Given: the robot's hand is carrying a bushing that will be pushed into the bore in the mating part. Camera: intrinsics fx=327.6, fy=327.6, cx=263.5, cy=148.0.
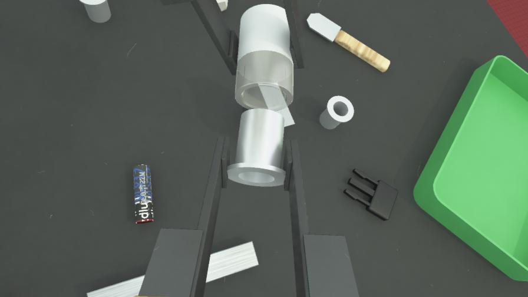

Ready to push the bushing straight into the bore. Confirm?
No. Swing the bushing's back end 3° right, pivoting on its leading end. Then guide it straight in.
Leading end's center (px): (262, 119)
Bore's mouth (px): (263, 98)
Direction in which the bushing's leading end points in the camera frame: [0.09, -0.92, 0.37]
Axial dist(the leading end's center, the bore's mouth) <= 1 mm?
No
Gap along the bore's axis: 1.18 cm
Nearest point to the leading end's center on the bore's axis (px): (263, 119)
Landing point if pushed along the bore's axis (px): (263, 98)
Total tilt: 3°
